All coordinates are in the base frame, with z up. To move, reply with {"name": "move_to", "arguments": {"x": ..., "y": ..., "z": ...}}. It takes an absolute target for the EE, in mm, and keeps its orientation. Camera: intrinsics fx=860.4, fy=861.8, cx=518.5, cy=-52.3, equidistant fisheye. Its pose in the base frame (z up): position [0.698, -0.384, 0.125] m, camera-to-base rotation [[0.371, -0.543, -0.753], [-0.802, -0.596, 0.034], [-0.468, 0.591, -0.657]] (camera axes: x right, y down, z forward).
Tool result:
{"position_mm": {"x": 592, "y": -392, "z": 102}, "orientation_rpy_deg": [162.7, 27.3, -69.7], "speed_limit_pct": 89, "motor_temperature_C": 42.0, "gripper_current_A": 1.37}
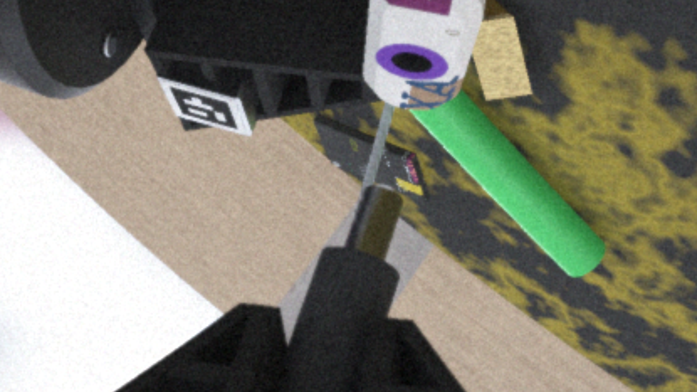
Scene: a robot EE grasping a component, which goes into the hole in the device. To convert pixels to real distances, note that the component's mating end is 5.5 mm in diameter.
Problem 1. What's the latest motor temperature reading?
42.0 C
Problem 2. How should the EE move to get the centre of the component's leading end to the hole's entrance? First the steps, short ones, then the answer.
Now at {"x": 592, "y": -392, "z": 102}
Move by {"x": -3, "y": 8, "z": -20}
x: 592 - 3 = 589
y: -392 + 8 = -384
z: 102 - 20 = 82
So: {"name": "move_to", "arguments": {"x": 589, "y": -384, "z": 82}}
